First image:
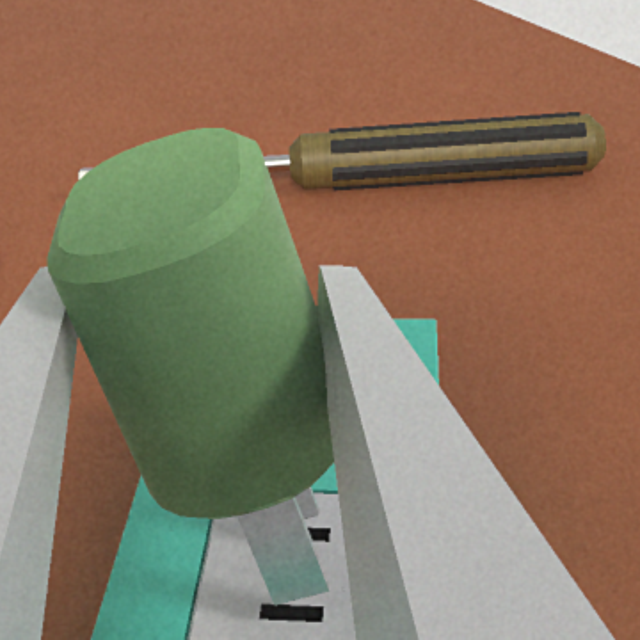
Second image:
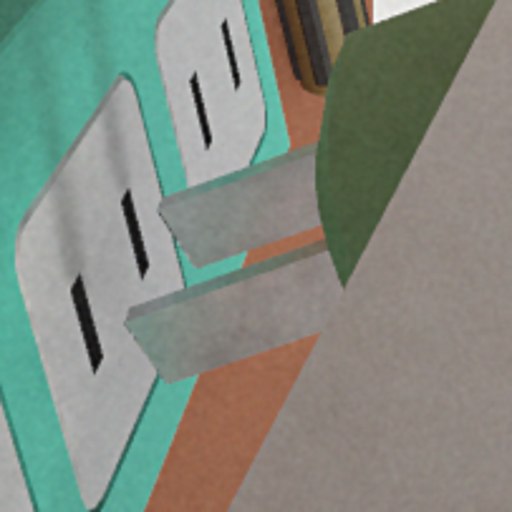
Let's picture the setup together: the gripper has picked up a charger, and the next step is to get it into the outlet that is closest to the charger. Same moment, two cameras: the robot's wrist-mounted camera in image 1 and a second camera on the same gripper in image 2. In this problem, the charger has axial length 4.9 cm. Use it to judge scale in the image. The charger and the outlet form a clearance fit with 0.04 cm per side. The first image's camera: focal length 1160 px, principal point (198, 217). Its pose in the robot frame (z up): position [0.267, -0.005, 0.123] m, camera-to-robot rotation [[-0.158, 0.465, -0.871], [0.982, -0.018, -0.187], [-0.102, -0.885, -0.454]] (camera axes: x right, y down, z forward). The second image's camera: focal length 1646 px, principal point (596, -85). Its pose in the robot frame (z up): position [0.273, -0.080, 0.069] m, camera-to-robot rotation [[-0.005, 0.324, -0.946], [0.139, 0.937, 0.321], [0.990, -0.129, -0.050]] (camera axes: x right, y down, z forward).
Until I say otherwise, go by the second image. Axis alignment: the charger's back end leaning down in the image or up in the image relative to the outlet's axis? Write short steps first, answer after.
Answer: Tip at (160, 288)
10 mm back along its center line: (282, 245)
If it were straight, that would be at (292, 273)
The difference has a component of 28.3 px up in the image
At about 13.77 px/mm, that's 28.3 / 13.77 = 2.1 mm
Its back end leans asin(2.1 / 10) = 12° that way, so its tip points down in the image
Answer: up

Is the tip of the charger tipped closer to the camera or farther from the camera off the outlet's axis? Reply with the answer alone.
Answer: farther

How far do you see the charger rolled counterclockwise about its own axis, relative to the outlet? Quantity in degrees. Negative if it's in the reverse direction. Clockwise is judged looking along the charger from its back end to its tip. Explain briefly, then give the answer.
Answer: Across its tip, its midline runs from (139, 258) to (180, 318)
Matched to the outlet, that would run from (141, 254) to (179, 323)
So it's rolled about 9° counterclockwise
Answer: 9

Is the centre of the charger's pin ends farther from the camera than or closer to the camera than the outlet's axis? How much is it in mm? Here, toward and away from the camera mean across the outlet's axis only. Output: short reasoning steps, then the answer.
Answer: The second image: tip at (160, 288), outlet at (112, 276)
The first image: tip at (298, 556), outlet at (296, 571)
Let g be the gap along the axis, d the offset away from the second image's camera, and s the offset downward in the second image
s ≈ 1.3 mm
In the second image it looks 3.3 mm out along the axis: 0.94 g + 0.35 d = 3.3
In the first image it looks 0.4 mm across the axis (right is positive): 0.61 d + 0.79 s = 0.4
Solving: g = 3.9 mm, d = -1.0 mm
Answer: 1.0 mm closer

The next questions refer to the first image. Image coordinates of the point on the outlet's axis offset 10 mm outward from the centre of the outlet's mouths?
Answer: (290, 506)

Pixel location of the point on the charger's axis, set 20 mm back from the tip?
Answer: (243, 419)

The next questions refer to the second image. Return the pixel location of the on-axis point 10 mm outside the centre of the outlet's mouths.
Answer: (243, 261)

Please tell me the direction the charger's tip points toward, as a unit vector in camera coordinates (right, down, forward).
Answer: [-0.93, 0.35, 0.12]

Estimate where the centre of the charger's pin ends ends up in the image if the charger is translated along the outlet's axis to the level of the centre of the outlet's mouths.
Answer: (108, 295)

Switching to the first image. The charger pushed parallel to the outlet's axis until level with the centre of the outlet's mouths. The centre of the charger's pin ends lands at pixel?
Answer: (300, 581)

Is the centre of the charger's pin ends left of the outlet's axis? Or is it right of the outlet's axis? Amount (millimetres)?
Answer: 0.4 mm right

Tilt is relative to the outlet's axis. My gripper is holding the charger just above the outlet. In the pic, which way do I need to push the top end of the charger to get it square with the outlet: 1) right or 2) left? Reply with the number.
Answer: 1
